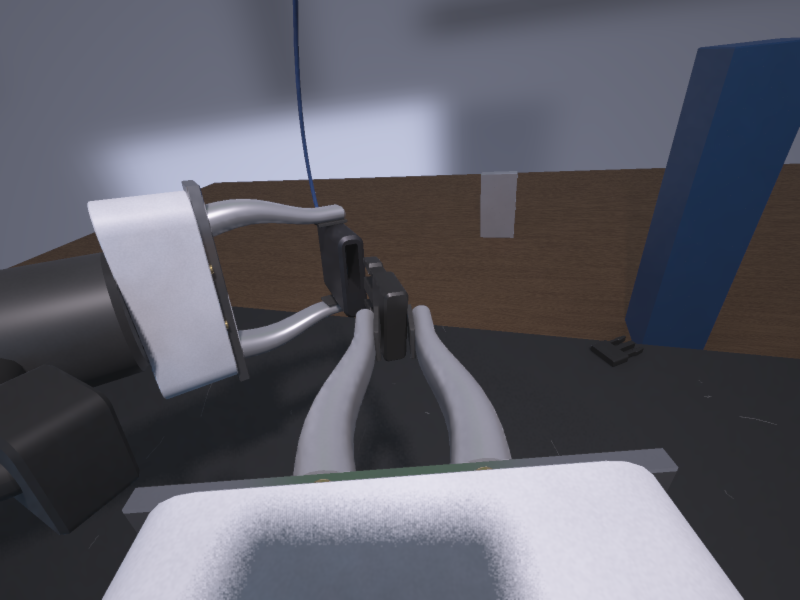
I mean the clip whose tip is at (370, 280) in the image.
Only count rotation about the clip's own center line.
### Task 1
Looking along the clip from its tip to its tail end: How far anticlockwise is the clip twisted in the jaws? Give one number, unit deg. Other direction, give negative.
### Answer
+4
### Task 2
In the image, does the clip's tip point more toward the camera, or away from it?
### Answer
away
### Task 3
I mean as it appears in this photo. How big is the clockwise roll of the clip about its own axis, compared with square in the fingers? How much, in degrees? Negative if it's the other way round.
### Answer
+4
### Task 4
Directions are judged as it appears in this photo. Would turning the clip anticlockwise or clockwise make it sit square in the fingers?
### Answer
anticlockwise
